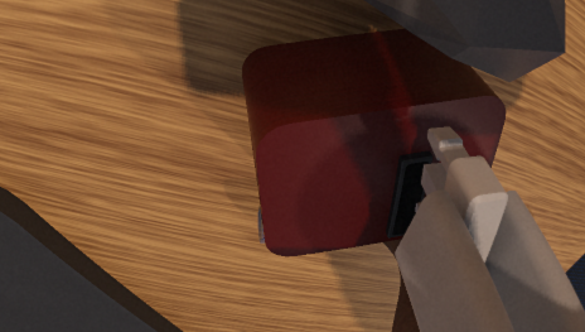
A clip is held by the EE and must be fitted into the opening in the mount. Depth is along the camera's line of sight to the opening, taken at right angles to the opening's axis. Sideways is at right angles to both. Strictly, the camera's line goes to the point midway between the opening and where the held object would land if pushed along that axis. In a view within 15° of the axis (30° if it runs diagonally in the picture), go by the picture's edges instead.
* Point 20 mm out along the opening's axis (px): (431, 252)
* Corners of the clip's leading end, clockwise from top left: (428, 128), (451, 126), (435, 208), (414, 211)
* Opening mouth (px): (409, 201)

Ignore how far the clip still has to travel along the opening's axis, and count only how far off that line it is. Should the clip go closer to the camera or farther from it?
Farther

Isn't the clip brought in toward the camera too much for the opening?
Yes
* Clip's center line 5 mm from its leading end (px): (438, 183)
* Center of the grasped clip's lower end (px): (432, 171)
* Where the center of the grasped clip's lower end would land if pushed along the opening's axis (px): (423, 154)

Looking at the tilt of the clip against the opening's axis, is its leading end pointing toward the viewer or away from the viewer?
Away

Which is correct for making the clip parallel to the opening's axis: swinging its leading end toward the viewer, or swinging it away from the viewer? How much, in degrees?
Toward, 7.2°
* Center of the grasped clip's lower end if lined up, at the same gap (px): (417, 218)

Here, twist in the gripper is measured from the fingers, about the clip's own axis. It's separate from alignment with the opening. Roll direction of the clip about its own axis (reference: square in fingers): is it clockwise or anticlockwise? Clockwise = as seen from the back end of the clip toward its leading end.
Anticlockwise

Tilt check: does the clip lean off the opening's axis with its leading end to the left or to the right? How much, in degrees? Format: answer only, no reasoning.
Right, 1.3°
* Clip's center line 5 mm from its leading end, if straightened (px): (439, 184)
